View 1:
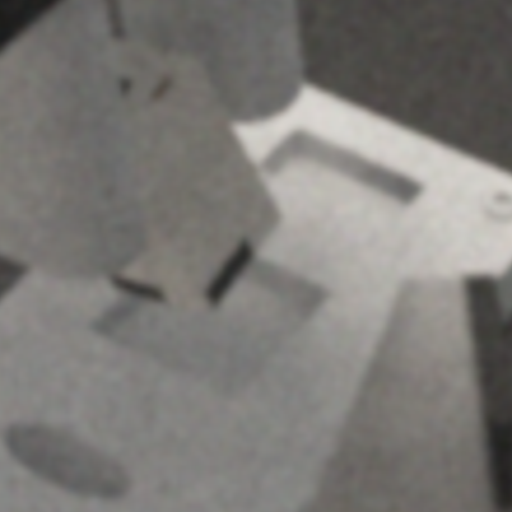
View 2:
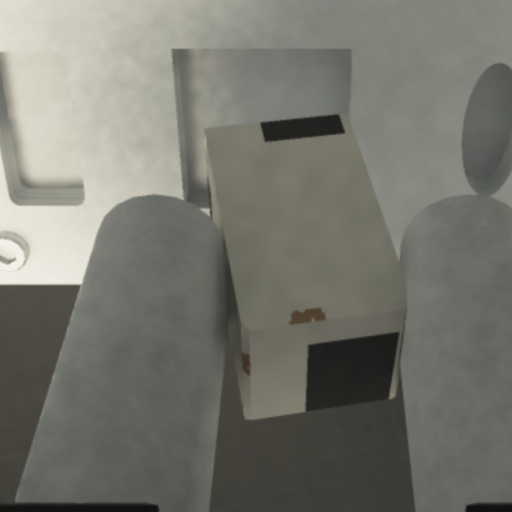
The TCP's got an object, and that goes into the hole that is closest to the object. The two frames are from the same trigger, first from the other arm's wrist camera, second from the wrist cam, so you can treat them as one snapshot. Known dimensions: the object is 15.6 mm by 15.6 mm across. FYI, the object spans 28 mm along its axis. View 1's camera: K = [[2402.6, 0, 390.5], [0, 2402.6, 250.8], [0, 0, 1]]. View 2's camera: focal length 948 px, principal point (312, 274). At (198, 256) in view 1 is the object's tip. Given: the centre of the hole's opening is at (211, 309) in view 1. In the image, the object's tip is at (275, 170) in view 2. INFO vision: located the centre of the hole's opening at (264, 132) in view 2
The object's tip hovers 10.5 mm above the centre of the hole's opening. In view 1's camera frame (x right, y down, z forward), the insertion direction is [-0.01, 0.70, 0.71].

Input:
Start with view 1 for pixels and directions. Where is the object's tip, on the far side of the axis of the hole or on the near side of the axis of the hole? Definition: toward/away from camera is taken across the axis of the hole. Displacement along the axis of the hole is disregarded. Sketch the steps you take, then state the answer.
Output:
View 1: tip at (198, 256), hole at (211, 309)
View 2: tip at (275, 170), hole at (264, 132)
Let g be the gap along the axis, d the offset away from view 1's camera, and s the offset to the right in view 1
s ≈ -1.2 mm
In view 1 it looks 6.3 mm out along the axis: 0.69 g + 0.73 d = 6.3
In view 2 it looks 1.7 mm across the axis (right is positive): -0.7 d - 0.71 s = 1.7
Solving: g = 10.4 mm, d = -1.2 mm
So: near side
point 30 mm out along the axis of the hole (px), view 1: (201, 123)
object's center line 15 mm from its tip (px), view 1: (146, 168)
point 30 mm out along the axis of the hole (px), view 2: (250, 257)
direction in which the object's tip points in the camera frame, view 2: [-0.20, -0.74, 0.65]
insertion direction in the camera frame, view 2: [0.00, -0.53, 0.85]
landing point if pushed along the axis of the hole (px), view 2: (278, 133)
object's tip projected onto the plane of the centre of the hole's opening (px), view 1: (202, 318)
